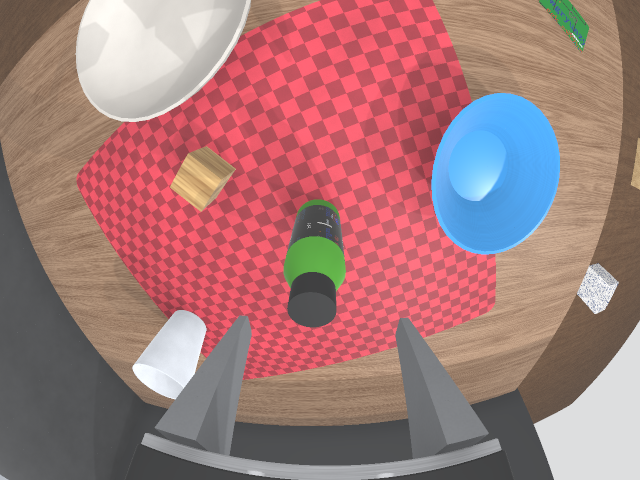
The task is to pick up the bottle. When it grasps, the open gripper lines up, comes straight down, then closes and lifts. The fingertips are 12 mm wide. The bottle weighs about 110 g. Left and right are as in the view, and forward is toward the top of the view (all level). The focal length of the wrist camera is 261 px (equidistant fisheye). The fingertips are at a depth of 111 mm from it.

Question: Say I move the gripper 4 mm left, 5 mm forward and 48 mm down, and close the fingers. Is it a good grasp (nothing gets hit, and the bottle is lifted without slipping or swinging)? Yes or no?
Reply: No

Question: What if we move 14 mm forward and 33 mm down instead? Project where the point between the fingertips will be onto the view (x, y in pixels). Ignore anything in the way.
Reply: (324, 260)

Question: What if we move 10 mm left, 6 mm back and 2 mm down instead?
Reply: (302, 331)

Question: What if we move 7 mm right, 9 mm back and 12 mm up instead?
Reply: (339, 360)

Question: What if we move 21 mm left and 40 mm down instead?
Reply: (287, 274)
